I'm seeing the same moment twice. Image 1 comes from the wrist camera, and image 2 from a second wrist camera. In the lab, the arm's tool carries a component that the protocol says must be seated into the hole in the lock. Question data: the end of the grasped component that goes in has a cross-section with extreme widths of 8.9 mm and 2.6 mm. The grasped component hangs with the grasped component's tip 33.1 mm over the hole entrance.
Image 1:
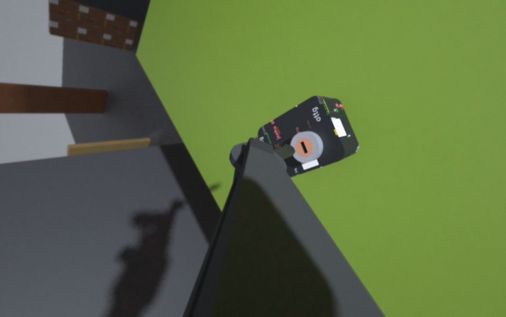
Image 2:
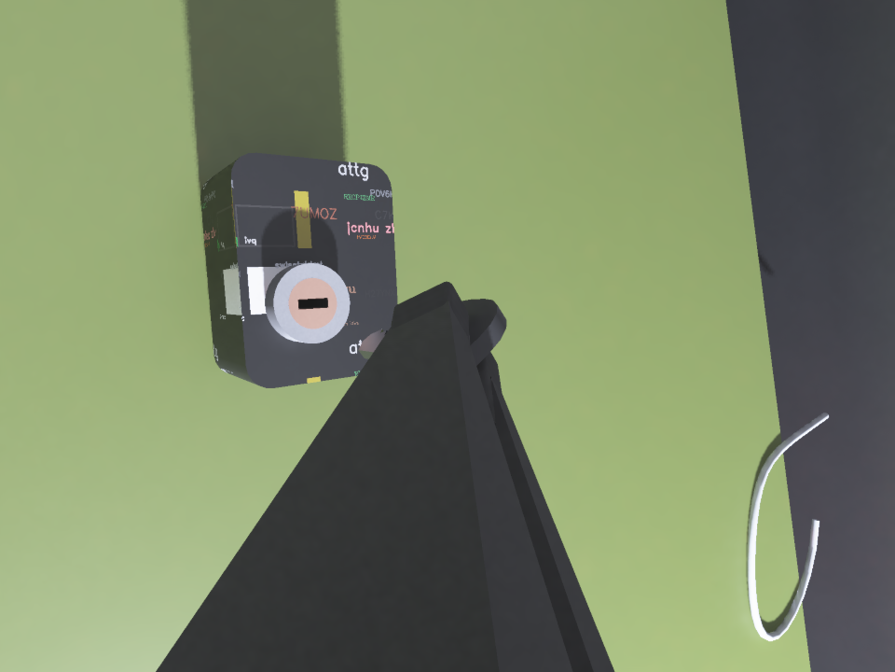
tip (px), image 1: (291, 148)
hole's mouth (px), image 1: (303, 147)
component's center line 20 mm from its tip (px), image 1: (272, 155)
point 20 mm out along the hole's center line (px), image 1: (290, 150)
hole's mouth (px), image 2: (313, 303)
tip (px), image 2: (369, 341)
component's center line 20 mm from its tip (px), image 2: (406, 345)
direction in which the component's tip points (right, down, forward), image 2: [-0.52, -0.03, 0.85]
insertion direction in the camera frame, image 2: [-0.59, -0.05, 0.81]
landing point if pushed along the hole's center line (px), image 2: (316, 334)
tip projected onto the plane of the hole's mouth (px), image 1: (314, 142)
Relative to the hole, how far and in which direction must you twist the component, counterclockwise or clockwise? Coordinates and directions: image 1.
Twist it 34.1° clockwise.
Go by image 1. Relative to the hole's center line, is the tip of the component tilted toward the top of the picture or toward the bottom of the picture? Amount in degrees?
4.8° up
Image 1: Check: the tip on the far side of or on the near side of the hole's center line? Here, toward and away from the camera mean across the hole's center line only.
near side
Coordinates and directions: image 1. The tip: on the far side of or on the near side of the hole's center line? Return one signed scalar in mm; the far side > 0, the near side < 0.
-9
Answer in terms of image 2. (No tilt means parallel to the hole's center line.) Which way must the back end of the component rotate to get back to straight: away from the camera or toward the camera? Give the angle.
Away from the camera, 4.8°
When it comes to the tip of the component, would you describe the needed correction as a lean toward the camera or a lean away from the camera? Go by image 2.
Toward
